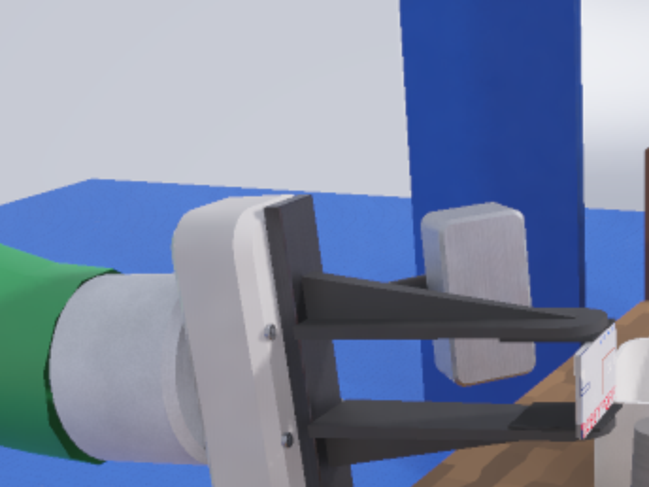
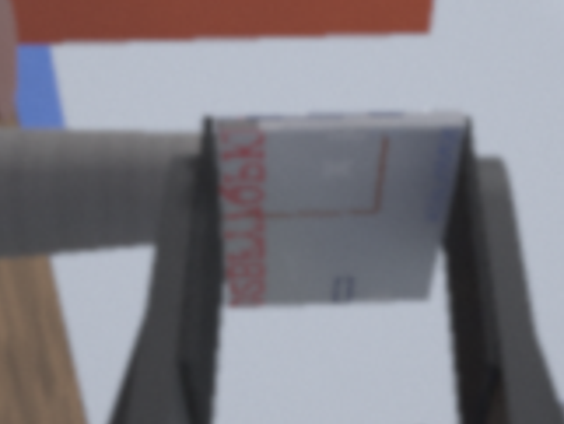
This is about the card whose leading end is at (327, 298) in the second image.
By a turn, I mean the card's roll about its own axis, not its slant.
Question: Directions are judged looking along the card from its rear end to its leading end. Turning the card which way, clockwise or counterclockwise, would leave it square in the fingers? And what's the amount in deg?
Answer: 4 degrees clockwise

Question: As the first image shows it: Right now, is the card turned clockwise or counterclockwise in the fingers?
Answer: clockwise

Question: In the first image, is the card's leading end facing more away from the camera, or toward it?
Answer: toward
